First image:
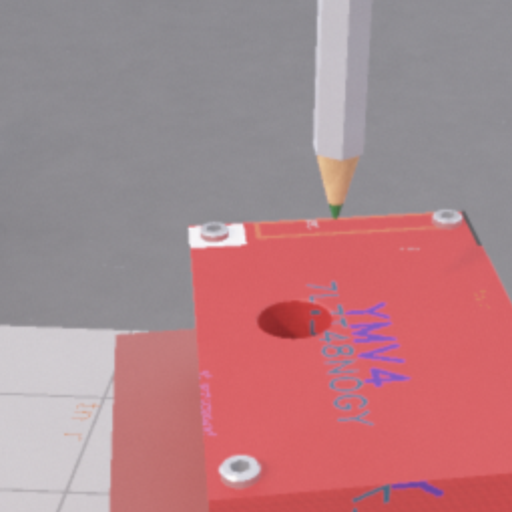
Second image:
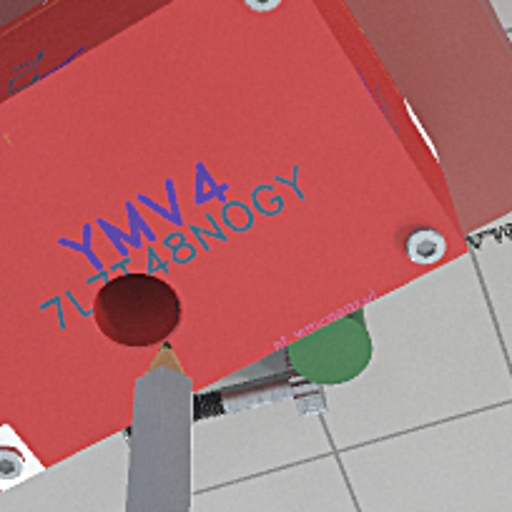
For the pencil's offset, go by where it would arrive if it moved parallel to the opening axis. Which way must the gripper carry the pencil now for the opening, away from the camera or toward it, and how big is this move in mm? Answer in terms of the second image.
Away from the camera, 12 mm.
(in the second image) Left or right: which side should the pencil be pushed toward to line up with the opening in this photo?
left
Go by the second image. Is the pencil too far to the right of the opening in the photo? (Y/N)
Y
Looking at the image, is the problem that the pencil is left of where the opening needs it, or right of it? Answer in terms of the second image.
It's right of it.
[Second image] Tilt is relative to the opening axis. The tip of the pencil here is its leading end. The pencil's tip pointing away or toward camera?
away
